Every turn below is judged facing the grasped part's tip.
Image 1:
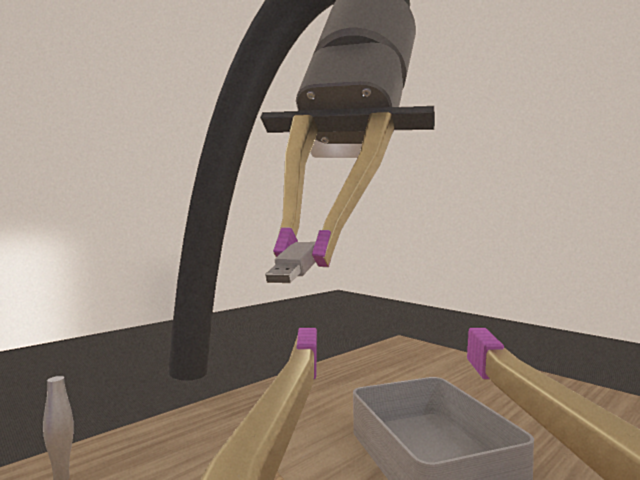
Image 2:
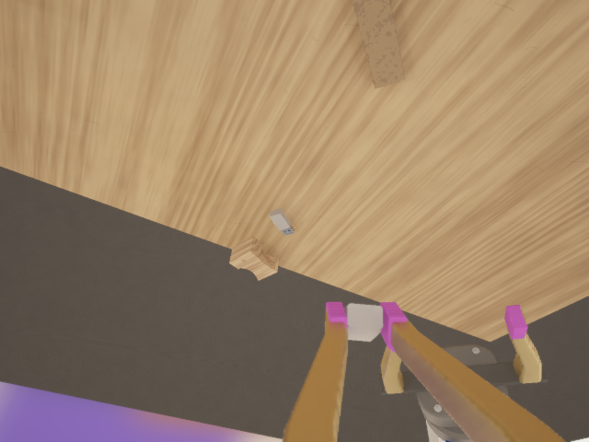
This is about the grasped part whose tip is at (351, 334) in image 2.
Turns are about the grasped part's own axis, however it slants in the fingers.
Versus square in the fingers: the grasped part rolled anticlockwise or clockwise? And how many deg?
anticlockwise, 5 deg
